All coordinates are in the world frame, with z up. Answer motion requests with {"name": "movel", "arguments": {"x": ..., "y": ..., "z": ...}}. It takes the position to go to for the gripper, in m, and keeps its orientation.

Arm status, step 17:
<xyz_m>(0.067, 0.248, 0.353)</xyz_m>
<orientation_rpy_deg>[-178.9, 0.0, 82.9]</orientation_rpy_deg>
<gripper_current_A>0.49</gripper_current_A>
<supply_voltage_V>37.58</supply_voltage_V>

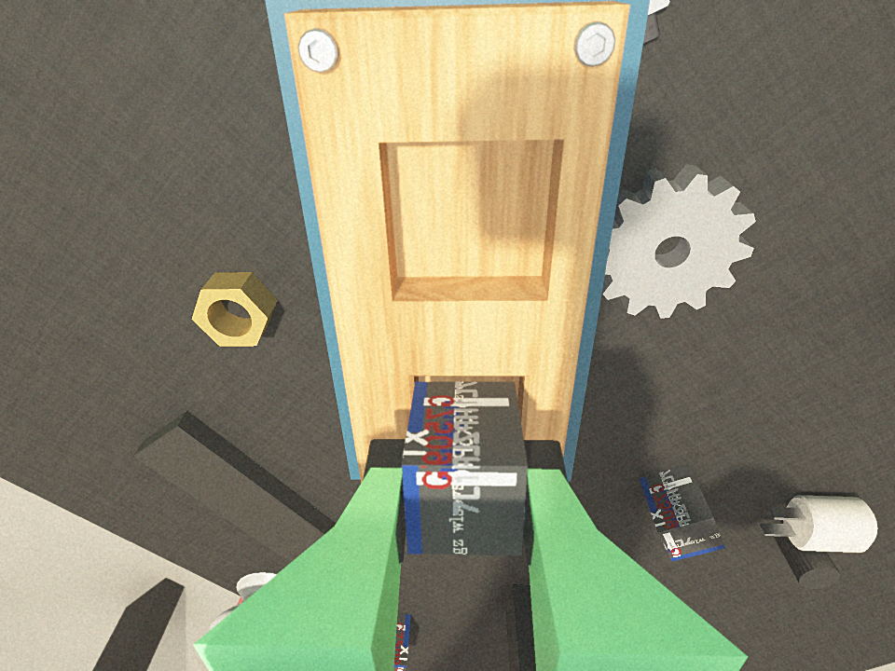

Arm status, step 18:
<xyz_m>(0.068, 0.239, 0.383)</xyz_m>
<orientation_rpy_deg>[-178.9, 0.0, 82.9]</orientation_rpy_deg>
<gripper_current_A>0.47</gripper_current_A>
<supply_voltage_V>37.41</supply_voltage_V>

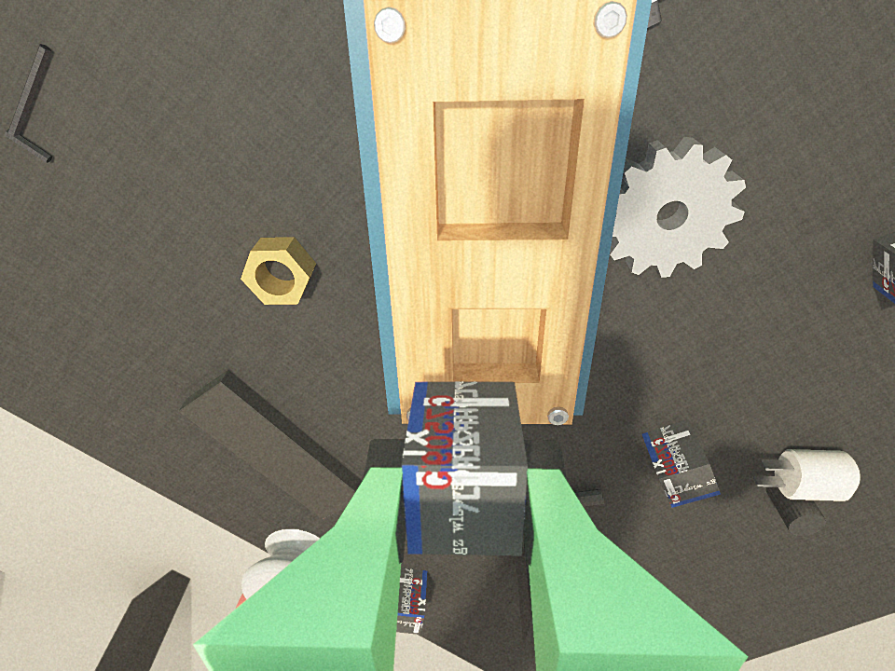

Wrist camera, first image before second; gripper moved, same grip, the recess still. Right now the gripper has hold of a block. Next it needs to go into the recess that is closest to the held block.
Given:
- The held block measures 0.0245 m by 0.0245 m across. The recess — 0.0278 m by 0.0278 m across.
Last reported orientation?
[-178.9, 0.0, 82.9]
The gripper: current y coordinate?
0.239 m
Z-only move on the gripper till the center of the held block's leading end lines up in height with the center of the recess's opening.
{"name": "movel", "arguments": {"x": 0.068, "y": 0.239, "z": 0.350}}
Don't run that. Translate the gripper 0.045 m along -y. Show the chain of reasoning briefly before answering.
Now at (0.068, 0.239, 0.383)
Move by (0.000, -0.045, 0.000)
x: 0.068 + 0.000 = 0.068
y: 0.239 - 0.045 = 0.194
z: 0.383 + 0.000 = 0.383
Final answer: {"name": "movel", "arguments": {"x": 0.068, "y": 0.194, "z": 0.383}}
